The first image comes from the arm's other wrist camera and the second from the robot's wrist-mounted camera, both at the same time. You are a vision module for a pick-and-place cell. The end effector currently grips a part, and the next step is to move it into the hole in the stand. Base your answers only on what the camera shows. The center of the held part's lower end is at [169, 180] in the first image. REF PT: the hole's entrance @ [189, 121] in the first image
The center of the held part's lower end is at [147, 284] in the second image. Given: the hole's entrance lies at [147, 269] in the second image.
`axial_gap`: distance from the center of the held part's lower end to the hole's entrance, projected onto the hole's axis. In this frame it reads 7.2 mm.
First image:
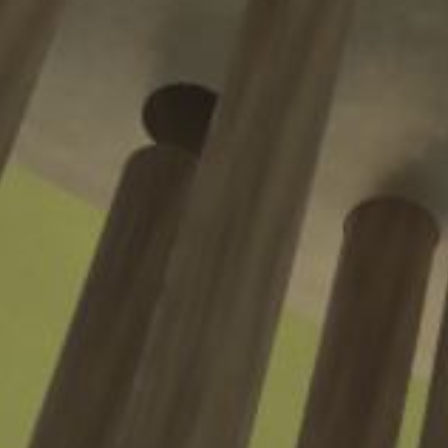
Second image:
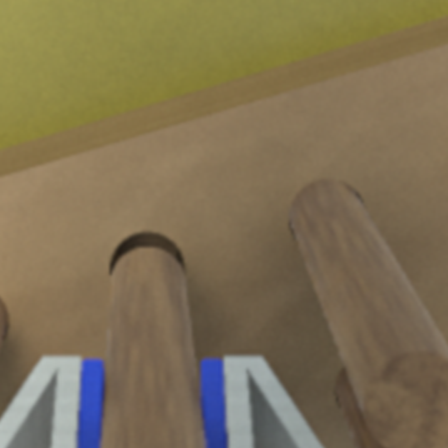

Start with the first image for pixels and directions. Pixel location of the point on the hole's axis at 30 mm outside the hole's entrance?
[109, 383]
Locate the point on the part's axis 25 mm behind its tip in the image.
[97, 405]
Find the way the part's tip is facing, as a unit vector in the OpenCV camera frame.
[0.26, -0.81, 0.53]
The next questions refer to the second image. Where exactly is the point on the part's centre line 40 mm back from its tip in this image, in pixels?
[151, 404]
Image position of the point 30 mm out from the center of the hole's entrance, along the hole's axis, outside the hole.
[147, 349]
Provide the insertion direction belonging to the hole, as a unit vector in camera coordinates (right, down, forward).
[0.00, -0.33, 0.94]
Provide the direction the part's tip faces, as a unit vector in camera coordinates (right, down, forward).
[-0.01, -0.32, 0.95]
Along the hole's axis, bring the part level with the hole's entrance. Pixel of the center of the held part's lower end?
[147, 267]
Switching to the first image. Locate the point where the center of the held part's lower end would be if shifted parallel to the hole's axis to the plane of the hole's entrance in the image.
[187, 122]
